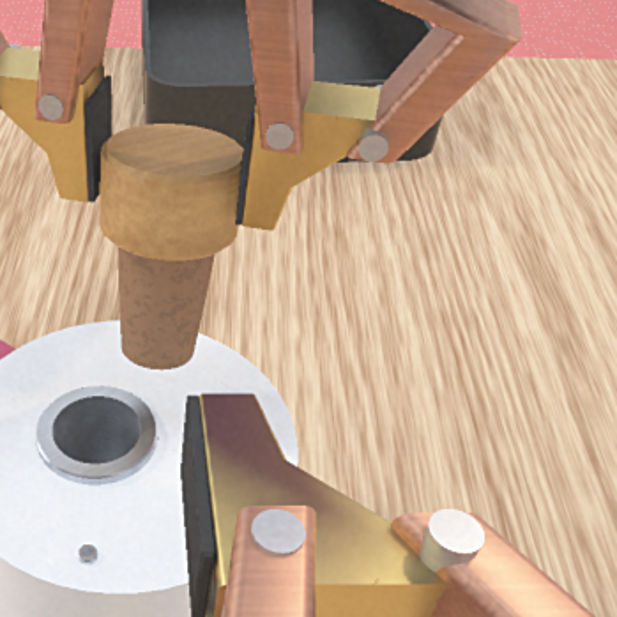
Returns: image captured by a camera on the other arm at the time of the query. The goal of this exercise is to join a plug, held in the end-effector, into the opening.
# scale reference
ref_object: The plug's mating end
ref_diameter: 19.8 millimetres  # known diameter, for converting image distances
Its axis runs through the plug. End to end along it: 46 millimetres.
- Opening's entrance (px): (96,428)
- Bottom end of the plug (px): (157,348)
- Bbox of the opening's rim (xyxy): [52, 396, 141, 463]
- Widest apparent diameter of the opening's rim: 89 px
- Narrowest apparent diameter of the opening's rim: 67 px
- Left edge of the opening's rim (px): (52,429)
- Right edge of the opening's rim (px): (141,427)
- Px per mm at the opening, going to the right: 4.4
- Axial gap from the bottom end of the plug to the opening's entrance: 13.3 mm
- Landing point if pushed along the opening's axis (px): (157,388)
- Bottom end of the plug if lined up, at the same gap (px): (93,388)
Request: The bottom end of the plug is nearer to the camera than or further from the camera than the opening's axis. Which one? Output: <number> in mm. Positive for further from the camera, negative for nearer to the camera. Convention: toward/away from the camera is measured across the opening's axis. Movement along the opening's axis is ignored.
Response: 12.0
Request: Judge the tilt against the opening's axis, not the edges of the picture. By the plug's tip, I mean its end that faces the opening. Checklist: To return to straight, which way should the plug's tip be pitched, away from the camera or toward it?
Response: The tip should be pitched 8° away from the camera.
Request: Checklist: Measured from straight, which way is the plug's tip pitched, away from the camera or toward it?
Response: The tip is pitched 8° toward the camera.
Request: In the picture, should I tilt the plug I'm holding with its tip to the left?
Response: No
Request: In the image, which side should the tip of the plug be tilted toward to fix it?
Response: Right
